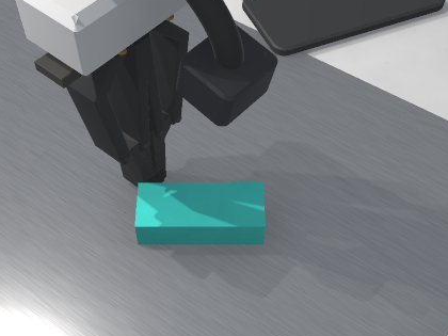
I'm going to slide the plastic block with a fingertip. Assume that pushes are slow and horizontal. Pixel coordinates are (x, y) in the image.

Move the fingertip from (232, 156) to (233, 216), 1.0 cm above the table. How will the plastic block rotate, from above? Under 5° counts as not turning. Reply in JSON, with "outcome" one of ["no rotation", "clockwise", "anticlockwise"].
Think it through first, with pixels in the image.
In the image, it goes mostly down.
The center of mass is at (200, 213).
The push's line passes right of the center of mass.
Pushing down, right of the center of mass, turns it clockwise.
Answer: {"outcome": "clockwise"}
